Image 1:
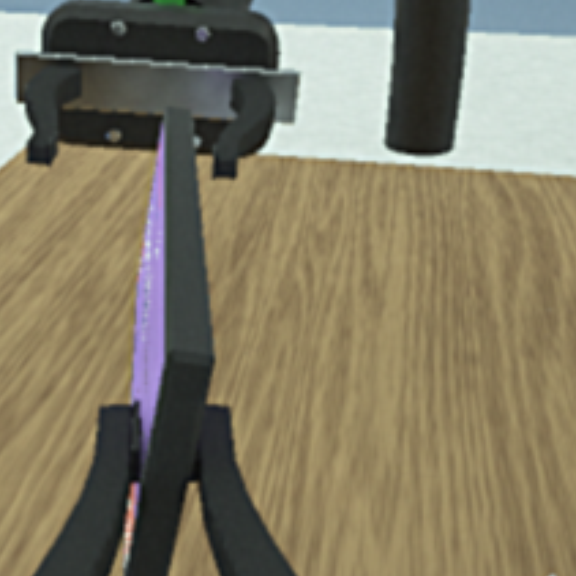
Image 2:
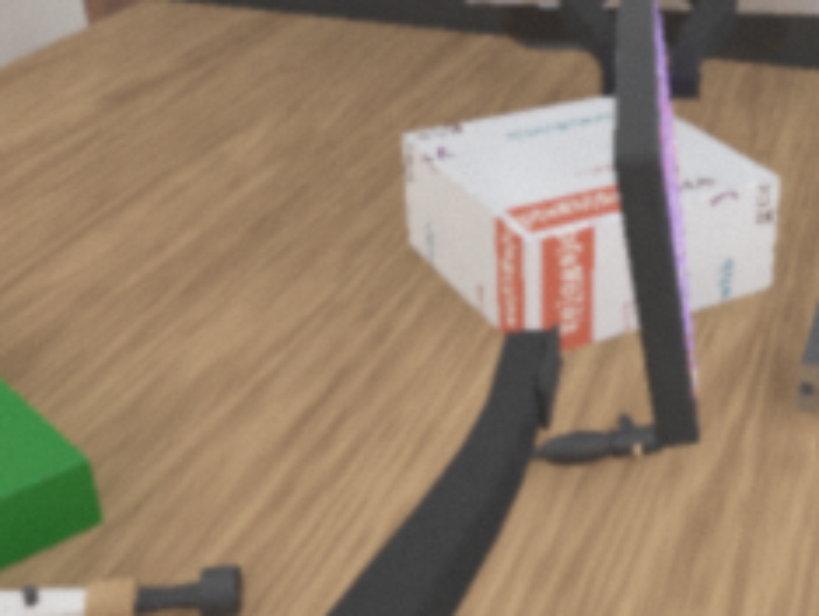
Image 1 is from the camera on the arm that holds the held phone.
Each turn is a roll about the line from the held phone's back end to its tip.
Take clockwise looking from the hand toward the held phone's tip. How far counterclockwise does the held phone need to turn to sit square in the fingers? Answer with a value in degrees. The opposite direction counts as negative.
+9
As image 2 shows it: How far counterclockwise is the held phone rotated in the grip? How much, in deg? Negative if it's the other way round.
+9
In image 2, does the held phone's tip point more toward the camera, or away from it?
toward
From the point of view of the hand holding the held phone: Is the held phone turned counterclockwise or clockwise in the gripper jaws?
clockwise
